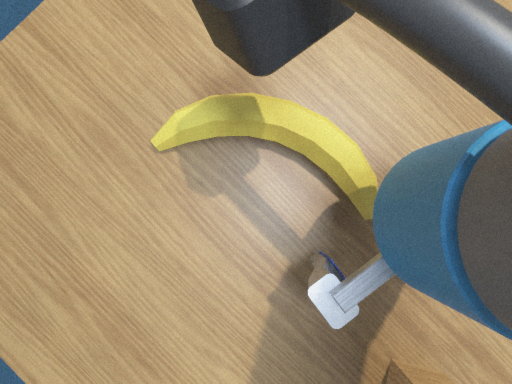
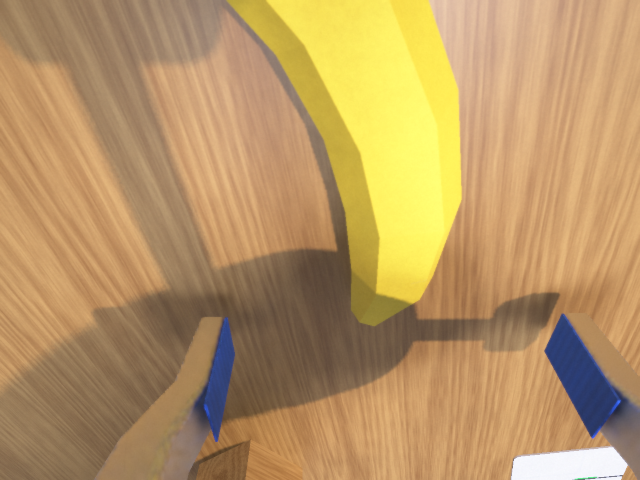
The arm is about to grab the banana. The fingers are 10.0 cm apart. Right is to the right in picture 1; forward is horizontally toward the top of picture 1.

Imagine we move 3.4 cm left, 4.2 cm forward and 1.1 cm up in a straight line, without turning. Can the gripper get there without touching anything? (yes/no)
yes
